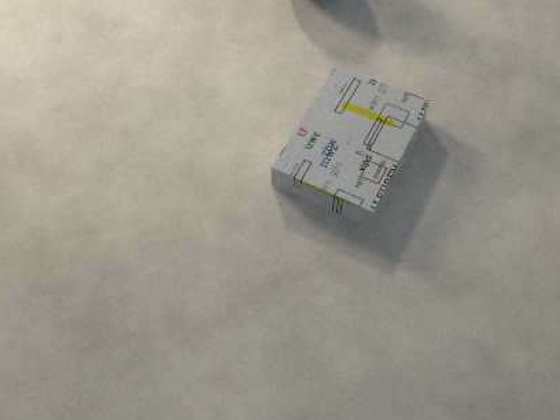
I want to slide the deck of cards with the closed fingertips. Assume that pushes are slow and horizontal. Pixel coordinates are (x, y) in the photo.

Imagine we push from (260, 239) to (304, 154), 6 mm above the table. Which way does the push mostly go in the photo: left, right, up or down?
up

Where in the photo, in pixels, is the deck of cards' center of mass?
(351, 141)

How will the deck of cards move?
It slides, and turns clockwise by about 15° (seen from above).
